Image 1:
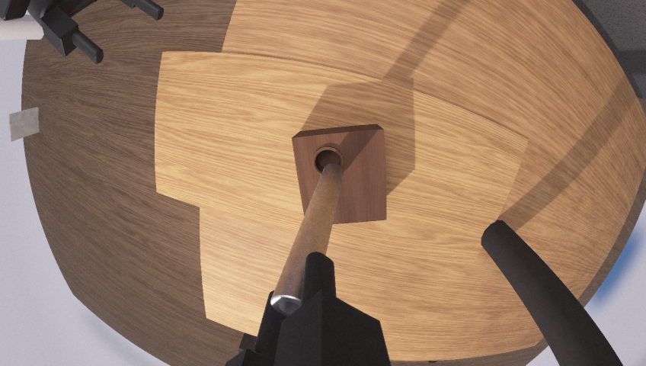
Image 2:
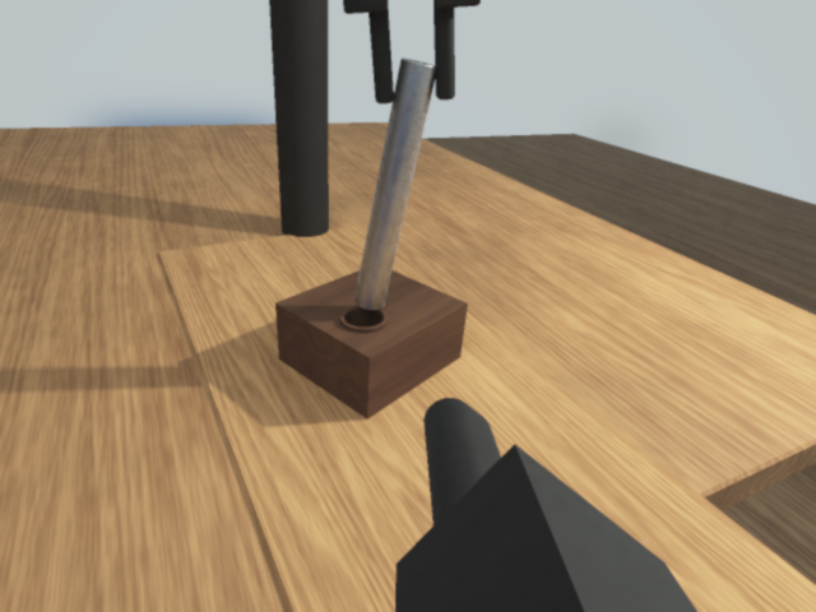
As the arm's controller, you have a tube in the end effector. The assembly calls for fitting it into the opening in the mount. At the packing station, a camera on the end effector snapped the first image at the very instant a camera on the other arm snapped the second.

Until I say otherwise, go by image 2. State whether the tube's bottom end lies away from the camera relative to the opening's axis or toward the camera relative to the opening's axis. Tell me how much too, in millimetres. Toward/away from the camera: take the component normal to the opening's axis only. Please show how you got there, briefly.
Image 2: leading end at [369, 302], opening at [363, 316]
Image 1: leading end at [333, 172], opening at [327, 162]
Let g be the gap along the axis, d the offset away from image 2's camera, and s the offset to the right in image 2
s ≈ 3.2 mm
In image 2 it looks 9.0 mm out along the axis: 0.87 g + 0.5 d = 9.0
In image 1 it looks 6.8 mm across the axis (right is positive): 0.88 d - 0.47 s = 6.8
Solving: g = 4.9 mm, d = 9.4 mm
Answer: 9.4 mm away
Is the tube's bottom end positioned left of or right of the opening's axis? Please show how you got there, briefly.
Leading end at [369, 302], opening at [363, 316]
Gap along the axis ≈ 5.0 mm
Pushed straight in, it lands at [368, 309]
Its miss has a component of 5.2 px right
Scale that way ≈ 1.61 px/mm
Offset = 5.2 / 1.61 = 3.2 mm
Answer: right
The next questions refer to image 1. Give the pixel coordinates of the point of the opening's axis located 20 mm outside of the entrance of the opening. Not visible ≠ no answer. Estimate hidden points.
[326, 168]
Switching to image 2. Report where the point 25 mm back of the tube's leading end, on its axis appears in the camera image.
[376, 266]
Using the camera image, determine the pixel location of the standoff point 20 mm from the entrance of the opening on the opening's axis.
[364, 287]
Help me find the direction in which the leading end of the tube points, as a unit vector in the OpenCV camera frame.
[-0.22, 0.86, 0.46]
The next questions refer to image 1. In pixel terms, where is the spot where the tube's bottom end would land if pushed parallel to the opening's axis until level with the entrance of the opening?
[333, 171]
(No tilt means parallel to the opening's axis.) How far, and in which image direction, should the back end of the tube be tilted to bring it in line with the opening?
4° to the right
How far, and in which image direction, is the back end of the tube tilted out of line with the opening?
4° to the left
